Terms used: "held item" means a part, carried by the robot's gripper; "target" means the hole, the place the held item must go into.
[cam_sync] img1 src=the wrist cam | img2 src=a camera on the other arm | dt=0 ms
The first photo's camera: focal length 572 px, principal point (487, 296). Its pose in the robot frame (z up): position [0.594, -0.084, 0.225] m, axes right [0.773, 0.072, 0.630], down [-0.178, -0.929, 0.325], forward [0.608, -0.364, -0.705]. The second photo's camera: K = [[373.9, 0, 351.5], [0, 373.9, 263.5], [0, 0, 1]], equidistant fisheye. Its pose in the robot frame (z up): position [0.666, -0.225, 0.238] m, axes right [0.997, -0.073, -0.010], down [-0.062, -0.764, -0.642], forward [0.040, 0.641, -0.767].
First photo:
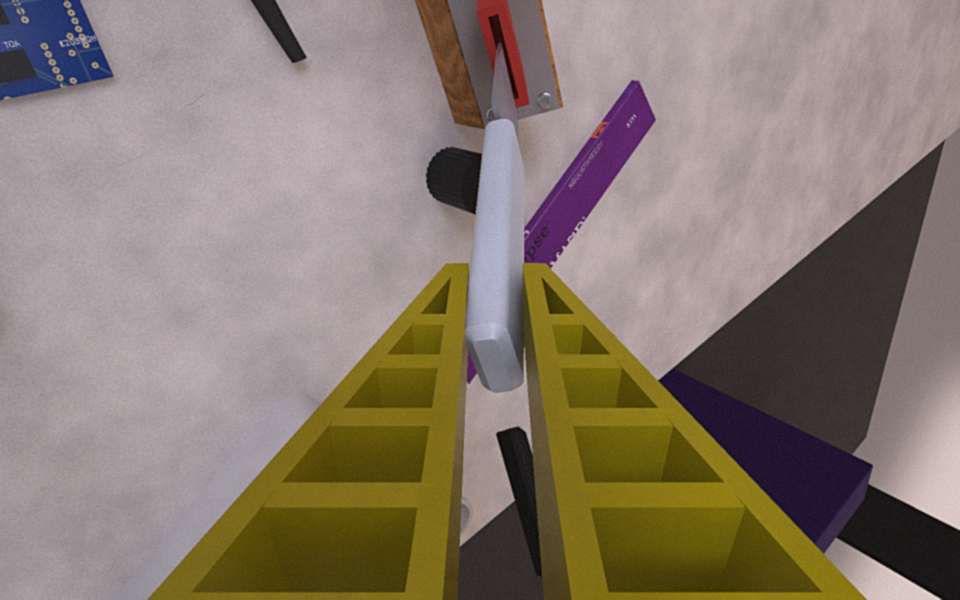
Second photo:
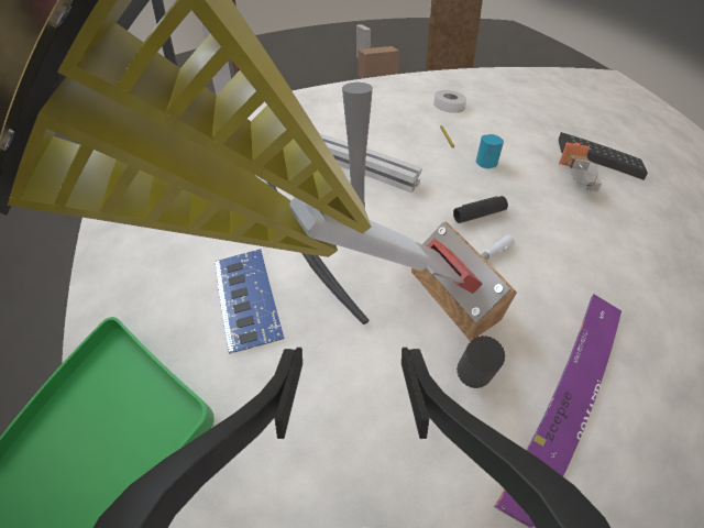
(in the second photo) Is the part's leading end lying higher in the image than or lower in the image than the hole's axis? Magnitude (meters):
Lower, 0.0054 m
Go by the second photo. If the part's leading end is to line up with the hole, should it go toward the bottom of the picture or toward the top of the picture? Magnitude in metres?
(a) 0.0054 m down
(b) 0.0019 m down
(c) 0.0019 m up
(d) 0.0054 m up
d
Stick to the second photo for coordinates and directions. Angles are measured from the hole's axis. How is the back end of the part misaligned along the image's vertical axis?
Tilted down
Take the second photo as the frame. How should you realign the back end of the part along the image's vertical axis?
Tilt it up
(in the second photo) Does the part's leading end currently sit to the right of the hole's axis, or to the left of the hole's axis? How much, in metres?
Right, 0.0038 m
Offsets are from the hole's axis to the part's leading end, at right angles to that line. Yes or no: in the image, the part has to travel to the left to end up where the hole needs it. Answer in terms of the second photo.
Yes
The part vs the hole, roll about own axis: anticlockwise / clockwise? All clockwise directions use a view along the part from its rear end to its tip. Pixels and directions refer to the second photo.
Clockwise
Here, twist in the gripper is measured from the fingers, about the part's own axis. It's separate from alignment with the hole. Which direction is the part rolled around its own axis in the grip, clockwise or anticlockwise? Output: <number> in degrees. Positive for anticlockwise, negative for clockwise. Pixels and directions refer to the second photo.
+14
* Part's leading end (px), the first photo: (508, 80)
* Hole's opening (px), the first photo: (504, 59)
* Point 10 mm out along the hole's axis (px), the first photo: (504, 68)
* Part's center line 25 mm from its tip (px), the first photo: (506, 111)
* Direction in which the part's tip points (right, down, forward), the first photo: [0.05, -0.67, 0.74]
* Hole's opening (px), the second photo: (445, 260)
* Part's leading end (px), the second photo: (450, 267)
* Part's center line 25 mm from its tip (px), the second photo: (434, 261)
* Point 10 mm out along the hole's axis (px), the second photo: (439, 257)
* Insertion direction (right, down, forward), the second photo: [0.57, 0.23, 0.79]
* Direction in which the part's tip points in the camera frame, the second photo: [0.58, 0.14, 0.80]
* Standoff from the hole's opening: 0.0023 m
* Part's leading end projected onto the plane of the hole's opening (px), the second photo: (451, 268)
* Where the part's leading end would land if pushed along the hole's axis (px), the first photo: (508, 78)
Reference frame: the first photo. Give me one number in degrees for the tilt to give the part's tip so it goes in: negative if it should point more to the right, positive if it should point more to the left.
+3°
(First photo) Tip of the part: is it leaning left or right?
Right.
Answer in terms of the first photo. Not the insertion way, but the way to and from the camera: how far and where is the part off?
6.6 mm too far from the camera
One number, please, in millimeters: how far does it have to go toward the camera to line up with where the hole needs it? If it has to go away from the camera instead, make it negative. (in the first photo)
+6.6 mm
